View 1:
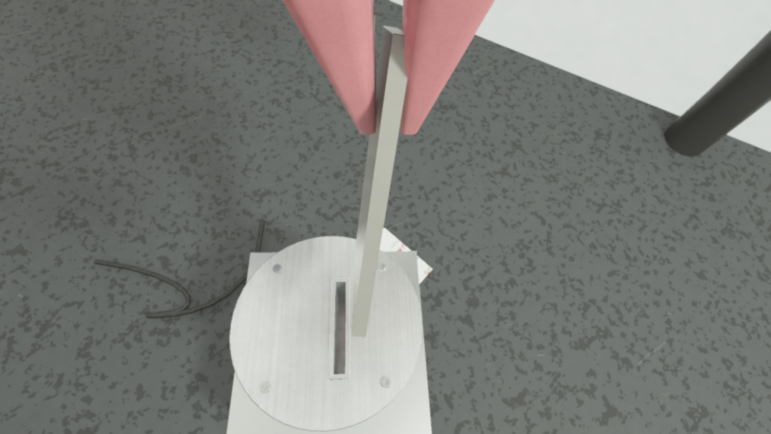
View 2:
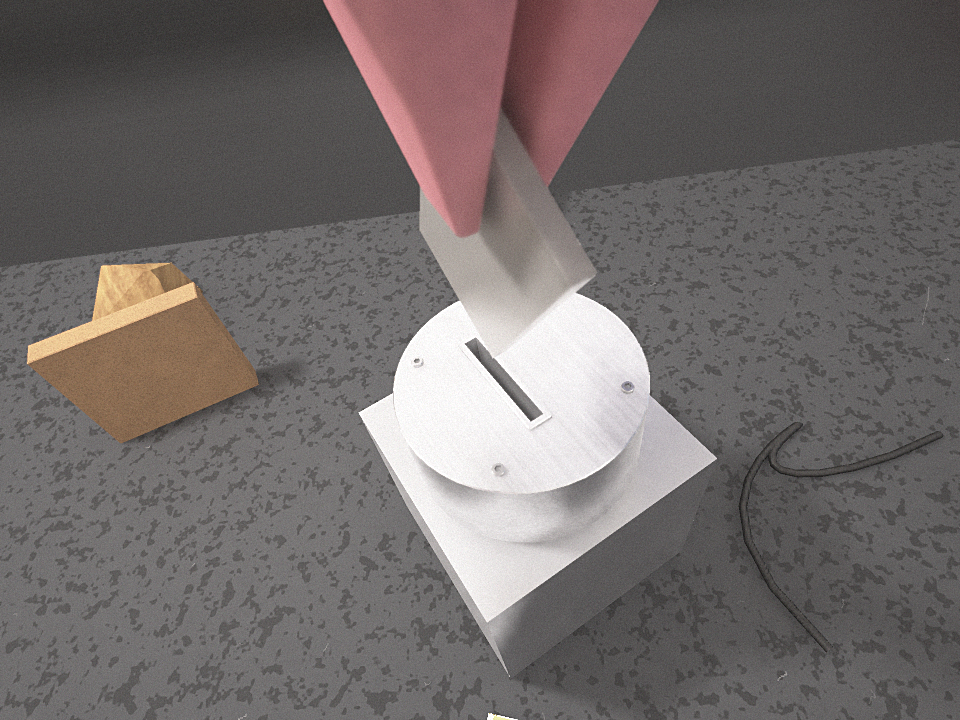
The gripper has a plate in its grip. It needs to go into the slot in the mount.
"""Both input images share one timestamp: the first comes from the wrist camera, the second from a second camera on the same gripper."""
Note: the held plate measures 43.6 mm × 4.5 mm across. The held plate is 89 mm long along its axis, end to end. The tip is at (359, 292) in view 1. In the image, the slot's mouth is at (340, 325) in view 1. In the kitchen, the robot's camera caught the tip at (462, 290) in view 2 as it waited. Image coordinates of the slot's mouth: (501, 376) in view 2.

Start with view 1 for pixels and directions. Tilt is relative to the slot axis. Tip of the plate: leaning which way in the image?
Left
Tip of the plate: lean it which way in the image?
Right
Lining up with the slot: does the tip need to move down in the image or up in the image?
Down
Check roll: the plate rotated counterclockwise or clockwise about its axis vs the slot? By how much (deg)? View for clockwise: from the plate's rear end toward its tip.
Clockwise, 3 degrees
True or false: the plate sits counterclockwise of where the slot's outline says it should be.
False.
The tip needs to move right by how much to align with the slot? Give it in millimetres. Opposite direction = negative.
-8.9
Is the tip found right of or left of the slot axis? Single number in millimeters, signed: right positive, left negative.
8.9
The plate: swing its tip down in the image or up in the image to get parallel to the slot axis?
Up
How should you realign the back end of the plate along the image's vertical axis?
Tilt it down
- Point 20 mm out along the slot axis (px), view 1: (338, 316)
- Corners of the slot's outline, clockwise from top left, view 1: (335, 281), (346, 281), (345, 374), (333, 374)
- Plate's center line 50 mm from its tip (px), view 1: (376, 168)
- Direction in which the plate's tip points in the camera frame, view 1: [-0.15, 0.87, 0.47]
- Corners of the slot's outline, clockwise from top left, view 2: (464, 343), (476, 337), (543, 413), (530, 421)
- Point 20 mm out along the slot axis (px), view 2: (496, 341)
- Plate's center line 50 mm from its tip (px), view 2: (480, 236)
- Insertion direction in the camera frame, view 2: [0.12, 0.62, 0.78]
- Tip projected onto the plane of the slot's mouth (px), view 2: (483, 391)
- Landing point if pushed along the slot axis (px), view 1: (358, 321)
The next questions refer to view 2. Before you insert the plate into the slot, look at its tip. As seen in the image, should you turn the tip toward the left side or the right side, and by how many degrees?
The right side, 8 degrees
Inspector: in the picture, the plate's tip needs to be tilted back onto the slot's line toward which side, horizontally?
Right
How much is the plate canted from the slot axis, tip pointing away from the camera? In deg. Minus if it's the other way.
34
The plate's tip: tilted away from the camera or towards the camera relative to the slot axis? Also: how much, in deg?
Away, 34 degrees
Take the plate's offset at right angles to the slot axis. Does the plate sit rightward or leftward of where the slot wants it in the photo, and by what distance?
Leftward, 7.5 mm
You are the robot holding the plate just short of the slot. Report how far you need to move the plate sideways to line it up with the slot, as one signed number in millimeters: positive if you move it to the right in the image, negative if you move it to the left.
+7.5 mm
